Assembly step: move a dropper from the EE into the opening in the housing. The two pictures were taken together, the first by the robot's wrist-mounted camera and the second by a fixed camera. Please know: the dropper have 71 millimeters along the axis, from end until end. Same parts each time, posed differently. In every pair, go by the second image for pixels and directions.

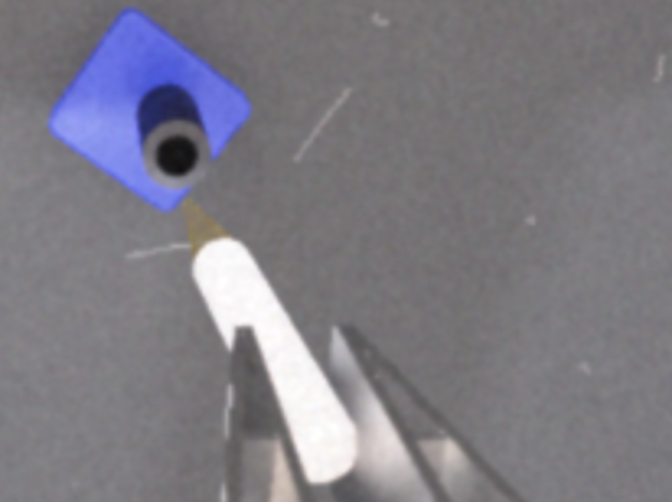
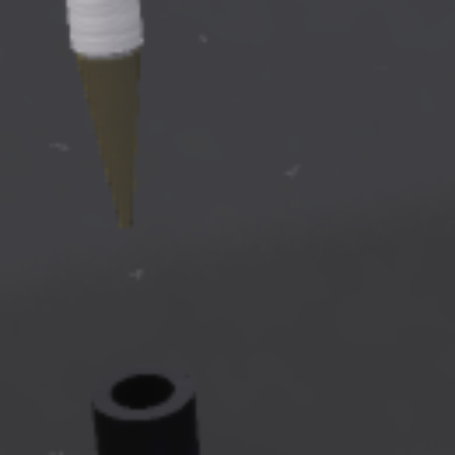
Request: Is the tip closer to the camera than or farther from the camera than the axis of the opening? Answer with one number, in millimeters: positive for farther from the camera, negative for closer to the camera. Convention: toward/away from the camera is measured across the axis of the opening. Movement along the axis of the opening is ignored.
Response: 0.0
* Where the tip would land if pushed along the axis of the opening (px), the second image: [142, 391]

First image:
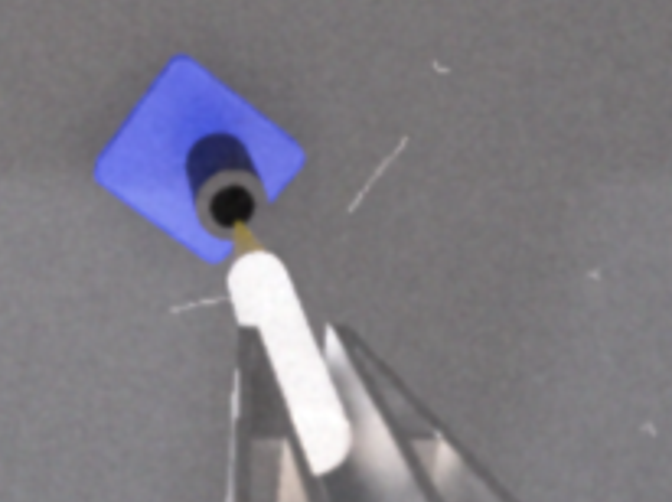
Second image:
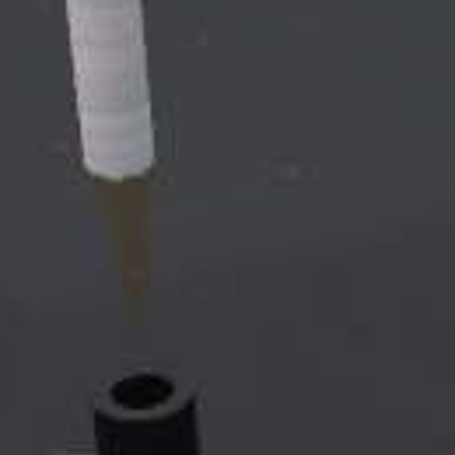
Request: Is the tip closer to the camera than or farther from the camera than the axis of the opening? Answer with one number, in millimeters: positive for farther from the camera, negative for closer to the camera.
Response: 0.0
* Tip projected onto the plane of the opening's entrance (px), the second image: [142, 391]

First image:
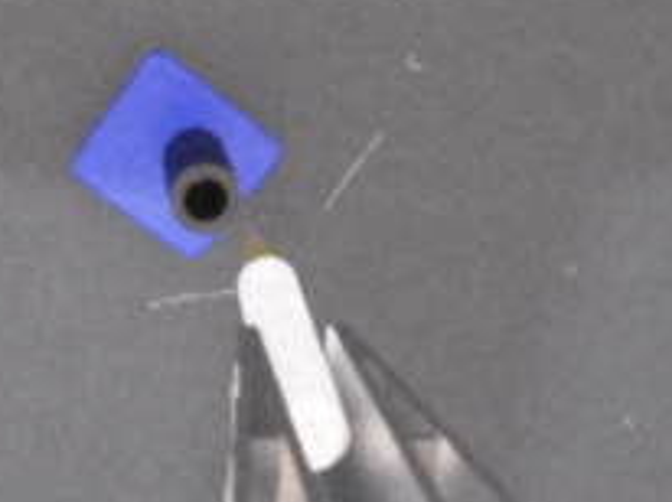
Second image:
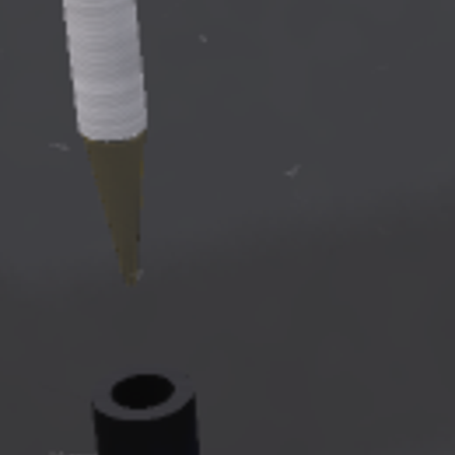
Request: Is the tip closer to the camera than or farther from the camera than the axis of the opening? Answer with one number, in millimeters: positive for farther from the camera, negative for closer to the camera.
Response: +7.5
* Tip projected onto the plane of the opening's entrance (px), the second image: [139, 361]

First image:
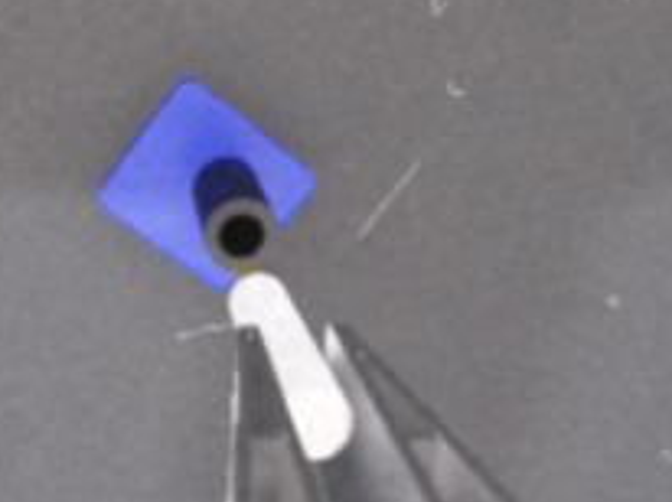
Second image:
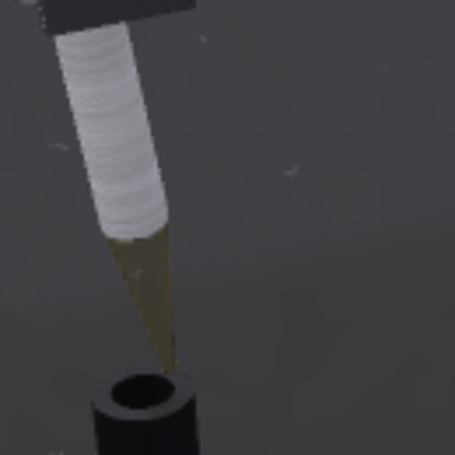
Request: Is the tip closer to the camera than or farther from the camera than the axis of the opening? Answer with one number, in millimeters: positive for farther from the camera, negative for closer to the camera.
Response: +0.9
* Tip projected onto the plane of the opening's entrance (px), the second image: [171, 384]

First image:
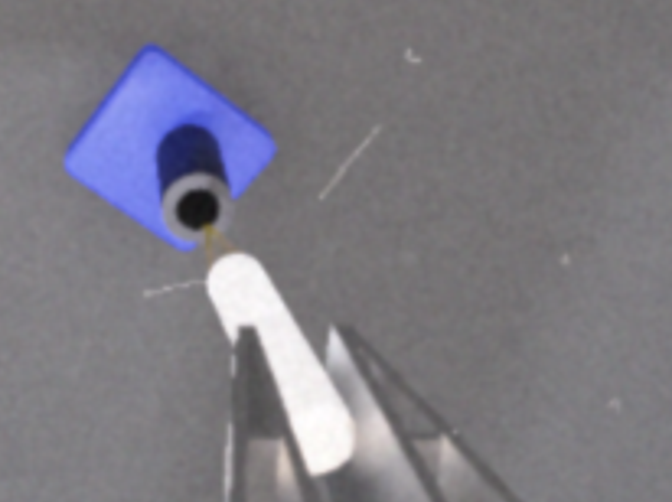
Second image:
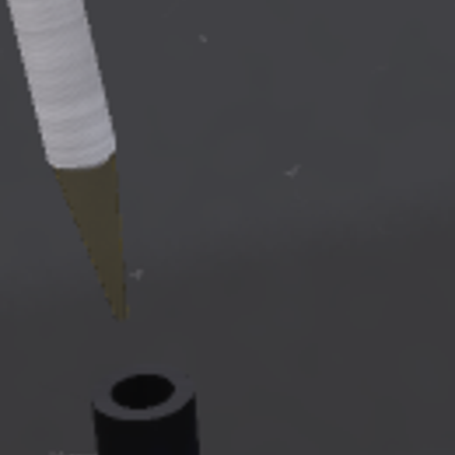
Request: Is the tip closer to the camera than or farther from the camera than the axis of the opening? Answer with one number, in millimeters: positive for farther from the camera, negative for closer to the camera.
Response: +0.4
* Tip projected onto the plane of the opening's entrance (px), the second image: [129, 391]

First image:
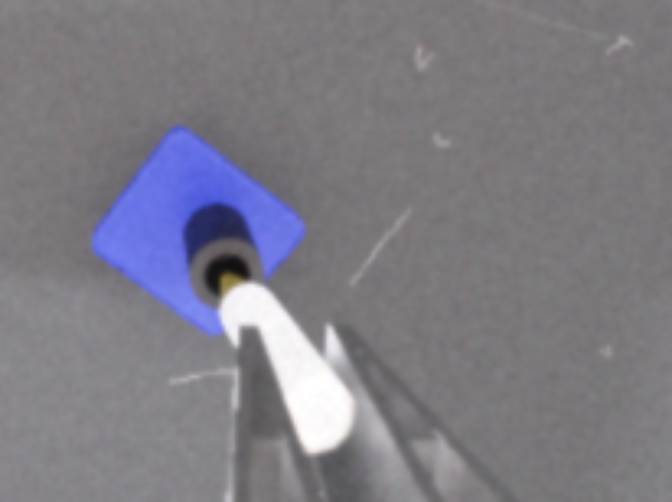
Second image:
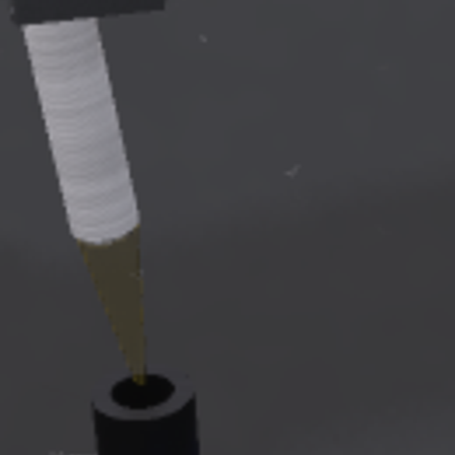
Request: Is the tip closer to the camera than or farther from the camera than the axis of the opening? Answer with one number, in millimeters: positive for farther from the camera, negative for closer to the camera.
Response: -0.2
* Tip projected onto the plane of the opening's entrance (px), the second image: [142, 392]
